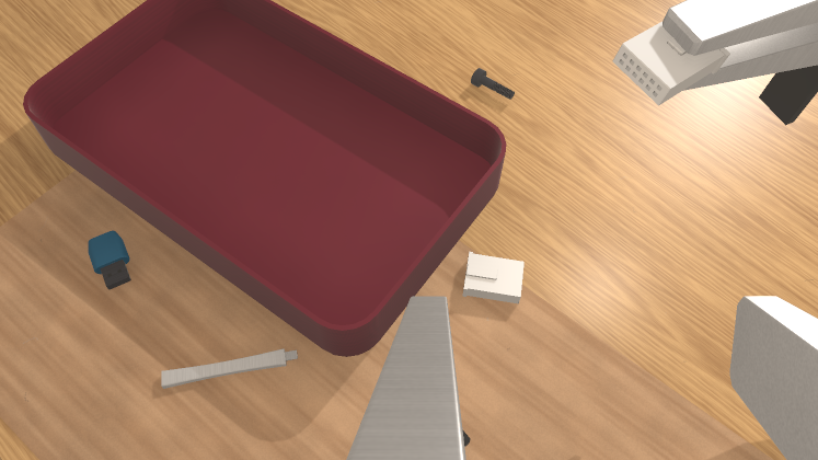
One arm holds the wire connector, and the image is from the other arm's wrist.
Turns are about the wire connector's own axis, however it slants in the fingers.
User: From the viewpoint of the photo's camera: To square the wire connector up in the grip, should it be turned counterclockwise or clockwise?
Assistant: counterclockwise
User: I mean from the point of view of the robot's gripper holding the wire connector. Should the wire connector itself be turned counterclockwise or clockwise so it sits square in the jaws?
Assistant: clockwise
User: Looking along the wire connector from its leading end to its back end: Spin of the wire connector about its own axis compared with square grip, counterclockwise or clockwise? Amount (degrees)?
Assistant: clockwise, 5°
